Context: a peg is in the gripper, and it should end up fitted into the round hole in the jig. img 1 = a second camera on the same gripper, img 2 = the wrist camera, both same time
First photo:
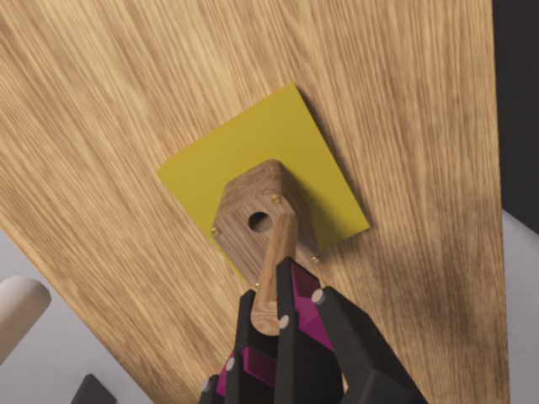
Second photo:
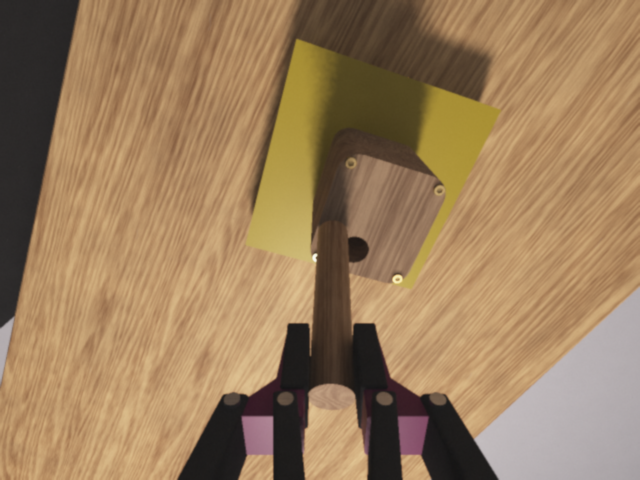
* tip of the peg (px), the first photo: (285, 224)
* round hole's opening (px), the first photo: (260, 222)
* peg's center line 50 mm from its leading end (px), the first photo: (280, 261)
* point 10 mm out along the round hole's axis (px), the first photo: (259, 230)
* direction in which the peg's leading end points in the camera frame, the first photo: [0.11, -0.32, 0.94]
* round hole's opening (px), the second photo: (353, 249)
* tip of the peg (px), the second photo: (332, 232)
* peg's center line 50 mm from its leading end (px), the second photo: (332, 301)
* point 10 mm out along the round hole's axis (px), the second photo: (355, 258)
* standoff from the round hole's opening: 3.5 mm
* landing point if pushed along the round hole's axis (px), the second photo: (332, 229)
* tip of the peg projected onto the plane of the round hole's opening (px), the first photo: (285, 221)
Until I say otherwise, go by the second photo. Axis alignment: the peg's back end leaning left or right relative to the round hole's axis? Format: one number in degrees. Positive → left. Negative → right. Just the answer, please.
3
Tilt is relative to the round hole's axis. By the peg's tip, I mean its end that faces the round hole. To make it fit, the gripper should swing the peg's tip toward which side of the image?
Left
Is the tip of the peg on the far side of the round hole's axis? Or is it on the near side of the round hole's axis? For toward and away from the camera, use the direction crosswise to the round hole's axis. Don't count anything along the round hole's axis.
near side
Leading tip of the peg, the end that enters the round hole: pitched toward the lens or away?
Toward the lens
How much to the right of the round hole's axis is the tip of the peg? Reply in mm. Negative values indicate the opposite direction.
-10.4
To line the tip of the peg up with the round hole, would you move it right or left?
right
